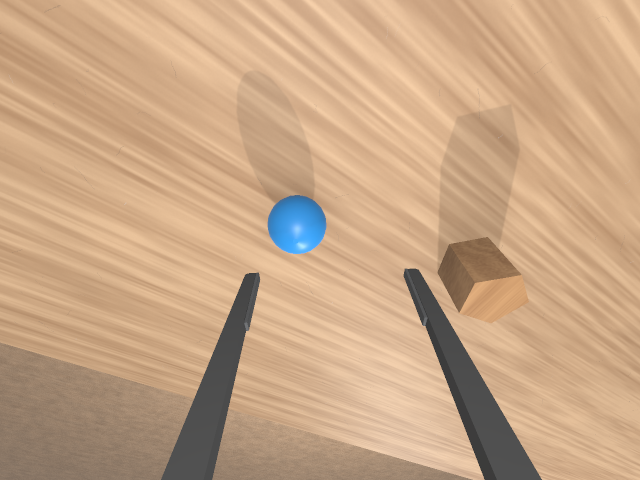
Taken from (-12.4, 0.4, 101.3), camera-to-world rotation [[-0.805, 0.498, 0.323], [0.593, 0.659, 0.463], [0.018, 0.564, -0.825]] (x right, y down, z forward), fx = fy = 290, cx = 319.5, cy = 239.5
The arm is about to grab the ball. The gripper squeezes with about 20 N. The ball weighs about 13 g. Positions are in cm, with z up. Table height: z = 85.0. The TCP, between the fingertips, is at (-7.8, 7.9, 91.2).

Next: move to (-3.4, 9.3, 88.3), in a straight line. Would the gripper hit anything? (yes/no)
no
